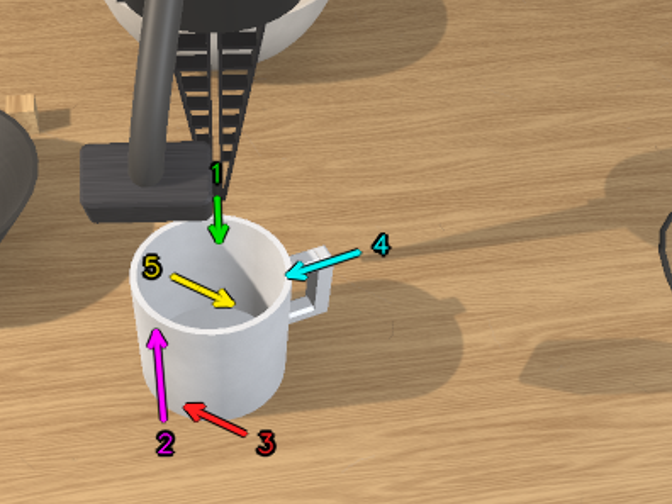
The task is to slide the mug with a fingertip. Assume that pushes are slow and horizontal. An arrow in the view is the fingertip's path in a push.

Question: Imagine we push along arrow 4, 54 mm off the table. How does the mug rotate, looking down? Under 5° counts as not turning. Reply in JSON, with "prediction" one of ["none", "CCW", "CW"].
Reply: {"prediction": "none"}
